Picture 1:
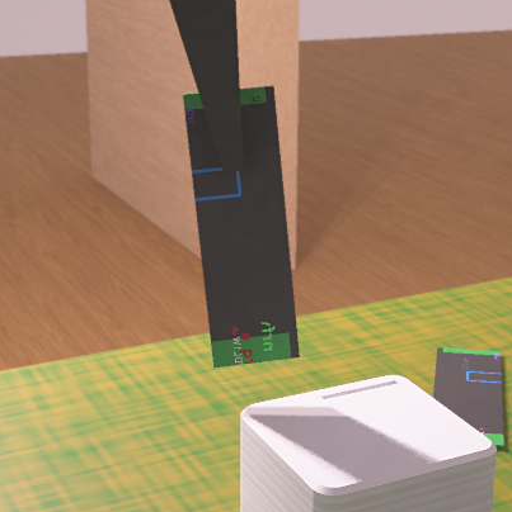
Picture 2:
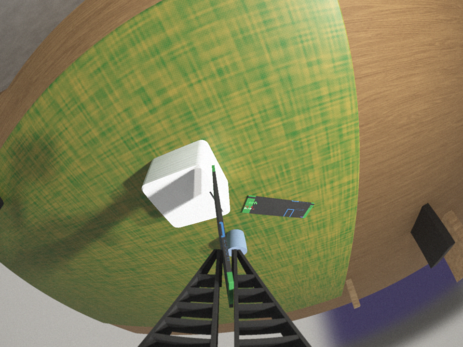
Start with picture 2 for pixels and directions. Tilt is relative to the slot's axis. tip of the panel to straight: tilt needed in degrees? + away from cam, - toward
-6°

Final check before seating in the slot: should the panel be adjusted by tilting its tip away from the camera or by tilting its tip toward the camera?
It should be adjusted by tilting its tip 6° toward the camera.

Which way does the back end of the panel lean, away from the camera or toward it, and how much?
Toward the camera, 6 degrees.

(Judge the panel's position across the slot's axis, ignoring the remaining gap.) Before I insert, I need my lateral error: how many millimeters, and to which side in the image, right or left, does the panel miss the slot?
2 mm, left

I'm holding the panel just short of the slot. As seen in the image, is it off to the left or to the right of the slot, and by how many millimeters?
To the left, 2 mm

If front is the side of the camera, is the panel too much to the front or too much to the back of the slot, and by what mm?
Too much to the front, 35 mm.

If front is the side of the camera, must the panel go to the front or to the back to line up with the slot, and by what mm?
To the back, 35 mm.

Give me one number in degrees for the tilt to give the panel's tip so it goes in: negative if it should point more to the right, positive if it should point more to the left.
-4°

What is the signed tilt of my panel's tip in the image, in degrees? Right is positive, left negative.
-4°

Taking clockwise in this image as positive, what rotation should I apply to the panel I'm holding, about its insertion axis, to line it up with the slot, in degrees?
-21°
